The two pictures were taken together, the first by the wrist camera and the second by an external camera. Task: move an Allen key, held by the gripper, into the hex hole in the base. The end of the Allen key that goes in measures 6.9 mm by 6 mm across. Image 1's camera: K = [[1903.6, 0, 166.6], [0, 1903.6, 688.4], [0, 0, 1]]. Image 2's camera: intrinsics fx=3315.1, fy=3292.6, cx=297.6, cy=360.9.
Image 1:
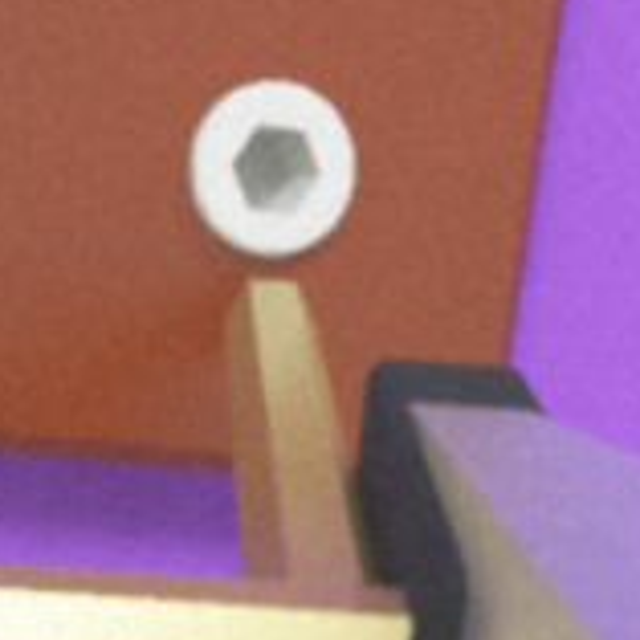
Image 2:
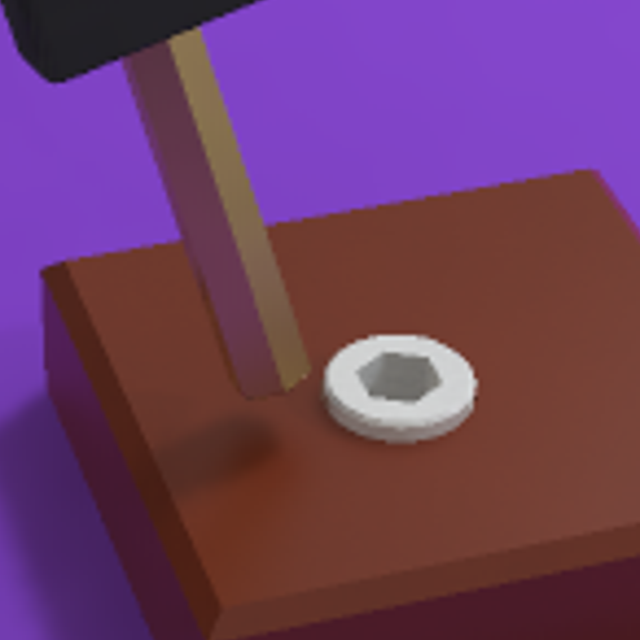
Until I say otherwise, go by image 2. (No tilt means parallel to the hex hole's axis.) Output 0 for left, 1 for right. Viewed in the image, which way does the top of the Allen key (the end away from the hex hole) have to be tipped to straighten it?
1

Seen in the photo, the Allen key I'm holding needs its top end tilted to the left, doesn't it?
No

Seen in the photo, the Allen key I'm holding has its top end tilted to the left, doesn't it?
Yes

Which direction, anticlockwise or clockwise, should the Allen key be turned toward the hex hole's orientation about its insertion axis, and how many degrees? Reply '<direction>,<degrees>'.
clockwise,4

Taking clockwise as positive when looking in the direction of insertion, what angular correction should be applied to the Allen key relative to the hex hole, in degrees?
4°

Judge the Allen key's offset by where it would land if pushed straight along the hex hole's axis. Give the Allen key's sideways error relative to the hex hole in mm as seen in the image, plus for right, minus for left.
-10.4 mm

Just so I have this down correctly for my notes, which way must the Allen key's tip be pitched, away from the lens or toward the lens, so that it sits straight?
Away

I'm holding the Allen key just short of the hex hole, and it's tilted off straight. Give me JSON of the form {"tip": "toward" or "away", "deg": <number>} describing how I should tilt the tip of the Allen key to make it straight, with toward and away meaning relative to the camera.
{"tip": "away", "deg": 8}

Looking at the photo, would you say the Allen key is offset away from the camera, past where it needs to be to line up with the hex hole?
No
